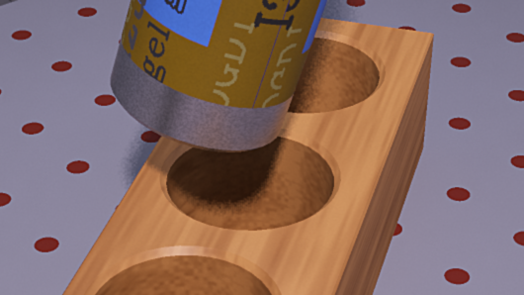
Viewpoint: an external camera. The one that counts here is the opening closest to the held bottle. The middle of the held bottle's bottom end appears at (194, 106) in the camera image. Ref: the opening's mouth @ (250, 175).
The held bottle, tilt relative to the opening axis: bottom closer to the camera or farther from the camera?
closer

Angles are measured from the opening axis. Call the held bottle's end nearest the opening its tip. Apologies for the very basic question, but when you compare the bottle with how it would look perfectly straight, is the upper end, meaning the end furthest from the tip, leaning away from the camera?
Yes

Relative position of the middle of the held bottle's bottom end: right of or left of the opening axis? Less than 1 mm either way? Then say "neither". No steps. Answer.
left

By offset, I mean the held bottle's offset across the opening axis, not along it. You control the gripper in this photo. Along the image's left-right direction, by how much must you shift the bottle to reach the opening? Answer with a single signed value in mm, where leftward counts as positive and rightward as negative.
-17 mm

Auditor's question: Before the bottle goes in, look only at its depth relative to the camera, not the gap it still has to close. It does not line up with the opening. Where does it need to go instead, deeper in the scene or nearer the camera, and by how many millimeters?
Deeper in the scene, 10 mm

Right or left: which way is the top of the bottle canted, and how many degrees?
Right, 18 degrees

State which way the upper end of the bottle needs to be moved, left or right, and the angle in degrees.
Left, 18 degrees
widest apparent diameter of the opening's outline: 168 px
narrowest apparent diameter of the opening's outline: 97 px
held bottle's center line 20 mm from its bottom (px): (213, 47)
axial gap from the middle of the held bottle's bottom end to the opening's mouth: 32 mm
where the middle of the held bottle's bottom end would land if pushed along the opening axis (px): (198, 195)
